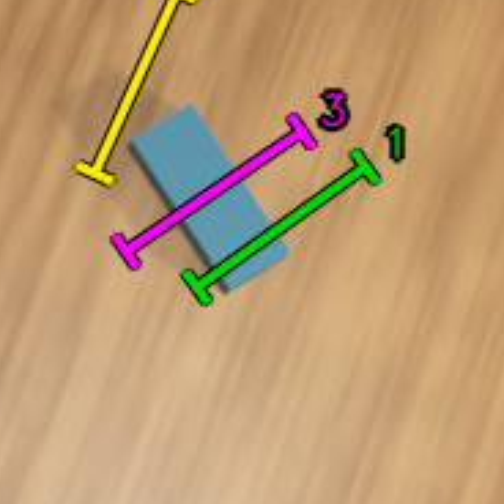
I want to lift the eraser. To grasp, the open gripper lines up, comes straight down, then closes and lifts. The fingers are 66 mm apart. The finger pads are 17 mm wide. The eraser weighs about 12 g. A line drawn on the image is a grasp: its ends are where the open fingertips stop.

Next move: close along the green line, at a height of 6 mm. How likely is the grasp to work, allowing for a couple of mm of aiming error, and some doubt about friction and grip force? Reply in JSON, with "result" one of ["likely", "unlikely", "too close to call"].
{"result": "likely"}
